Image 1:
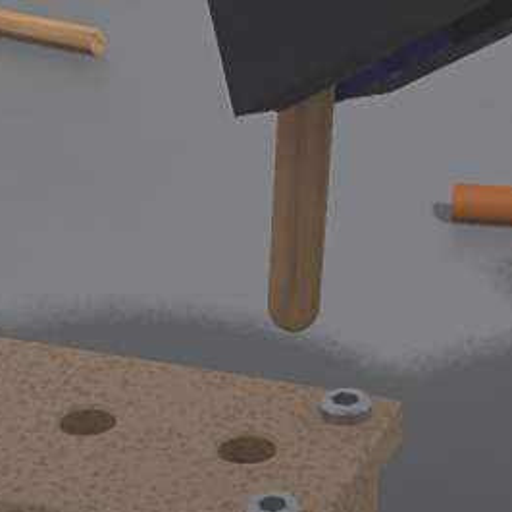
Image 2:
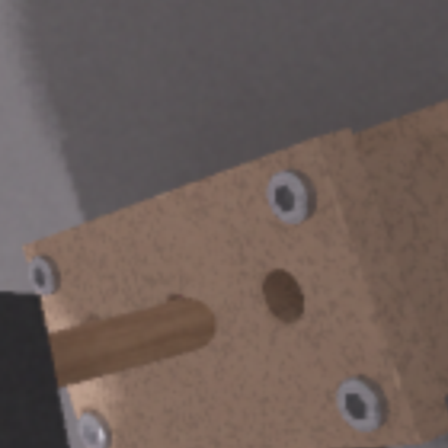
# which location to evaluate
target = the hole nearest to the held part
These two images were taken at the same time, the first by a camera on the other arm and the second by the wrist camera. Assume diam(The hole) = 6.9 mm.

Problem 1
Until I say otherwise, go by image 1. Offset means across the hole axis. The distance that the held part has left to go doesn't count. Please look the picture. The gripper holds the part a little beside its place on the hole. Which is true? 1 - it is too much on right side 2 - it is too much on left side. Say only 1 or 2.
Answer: 1

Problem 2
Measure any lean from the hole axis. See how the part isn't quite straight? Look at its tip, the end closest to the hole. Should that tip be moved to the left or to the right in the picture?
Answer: Right

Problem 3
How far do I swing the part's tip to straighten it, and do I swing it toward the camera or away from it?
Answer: 2°, away from the camera

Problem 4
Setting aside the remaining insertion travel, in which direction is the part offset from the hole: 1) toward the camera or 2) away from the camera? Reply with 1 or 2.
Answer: 1

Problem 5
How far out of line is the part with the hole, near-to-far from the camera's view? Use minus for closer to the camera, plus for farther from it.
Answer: -1.3 mm
